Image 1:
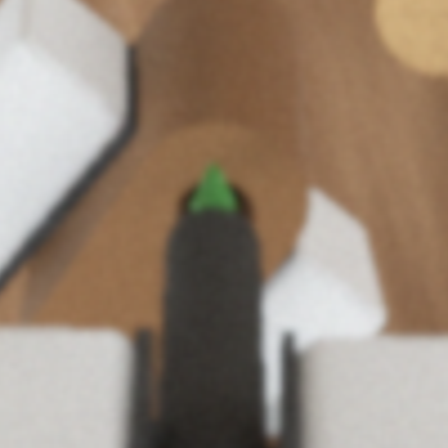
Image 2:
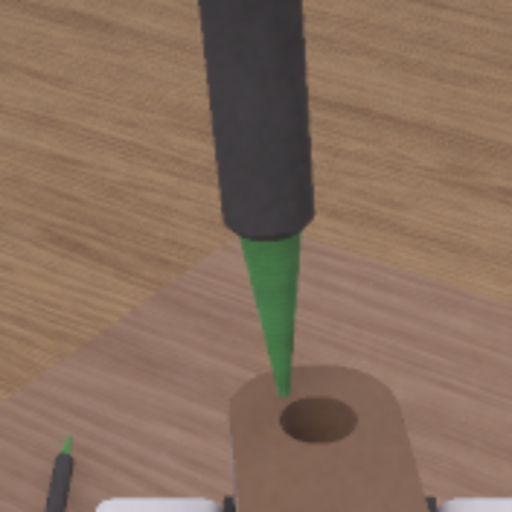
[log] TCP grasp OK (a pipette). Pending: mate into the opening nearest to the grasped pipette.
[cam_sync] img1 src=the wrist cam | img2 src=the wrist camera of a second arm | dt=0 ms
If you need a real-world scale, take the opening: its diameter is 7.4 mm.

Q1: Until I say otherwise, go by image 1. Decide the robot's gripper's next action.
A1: Swing the pipette's back end 6° away from the viewer, pivoting on its tip. Shift the pipette 4.9 mm away from the viewer. Then slide it straight in.
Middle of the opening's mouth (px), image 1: x=215, y=215
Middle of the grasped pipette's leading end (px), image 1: x=213, y=168
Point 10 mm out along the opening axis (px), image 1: x=214, y=273
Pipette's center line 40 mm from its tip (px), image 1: x=213, y=382
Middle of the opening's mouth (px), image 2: x=318, y=419
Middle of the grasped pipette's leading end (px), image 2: x=284, y=394
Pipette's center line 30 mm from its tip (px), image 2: x=255, y=63
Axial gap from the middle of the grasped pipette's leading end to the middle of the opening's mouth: 0.2 mm
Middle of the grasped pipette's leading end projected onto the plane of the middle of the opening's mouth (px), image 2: x=284, y=396
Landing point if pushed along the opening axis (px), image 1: x=213, y=167
